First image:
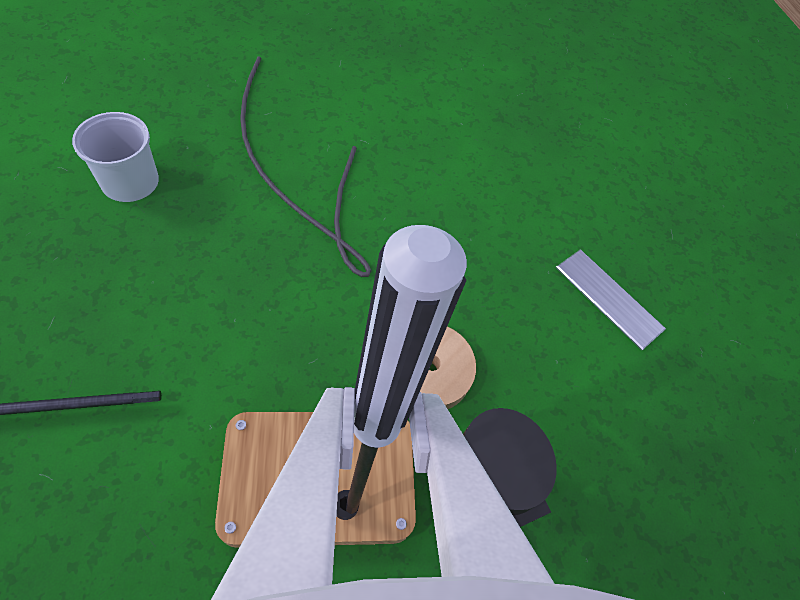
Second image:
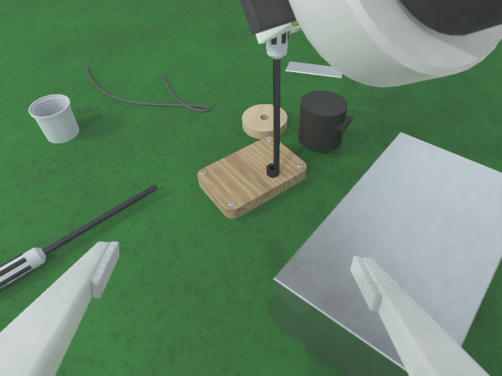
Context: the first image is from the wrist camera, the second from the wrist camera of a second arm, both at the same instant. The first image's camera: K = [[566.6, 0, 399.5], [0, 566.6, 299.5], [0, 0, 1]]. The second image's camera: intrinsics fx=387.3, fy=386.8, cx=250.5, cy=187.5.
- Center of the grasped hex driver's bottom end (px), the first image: (351, 508)
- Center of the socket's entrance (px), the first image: (346, 503)
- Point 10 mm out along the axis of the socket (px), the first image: (347, 498)
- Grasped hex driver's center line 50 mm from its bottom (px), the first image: (363, 468)
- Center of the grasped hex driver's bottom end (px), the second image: (276, 167)
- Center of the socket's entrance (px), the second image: (272, 167)
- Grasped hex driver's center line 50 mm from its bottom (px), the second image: (276, 108)
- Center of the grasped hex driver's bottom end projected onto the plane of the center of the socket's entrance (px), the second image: (276, 168)
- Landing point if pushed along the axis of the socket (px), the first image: (351, 508)
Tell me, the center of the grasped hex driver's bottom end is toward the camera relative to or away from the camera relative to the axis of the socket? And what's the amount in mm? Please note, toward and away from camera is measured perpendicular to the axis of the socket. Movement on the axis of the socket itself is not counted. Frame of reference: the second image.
0 mm
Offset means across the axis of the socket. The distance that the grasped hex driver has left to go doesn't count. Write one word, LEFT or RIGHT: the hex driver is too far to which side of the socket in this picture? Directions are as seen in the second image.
RIGHT
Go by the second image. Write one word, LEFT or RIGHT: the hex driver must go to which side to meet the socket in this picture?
LEFT
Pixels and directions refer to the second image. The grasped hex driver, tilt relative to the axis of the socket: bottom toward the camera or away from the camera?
Toward
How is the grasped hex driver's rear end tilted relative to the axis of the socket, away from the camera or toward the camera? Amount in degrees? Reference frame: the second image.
Away, 3°
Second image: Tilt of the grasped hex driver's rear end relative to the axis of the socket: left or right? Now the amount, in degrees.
Left, 1°
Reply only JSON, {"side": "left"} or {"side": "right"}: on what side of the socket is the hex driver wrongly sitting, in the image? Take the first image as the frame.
{"side": "right"}
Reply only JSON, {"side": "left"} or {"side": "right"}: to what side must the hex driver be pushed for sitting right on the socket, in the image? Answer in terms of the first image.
{"side": "left"}
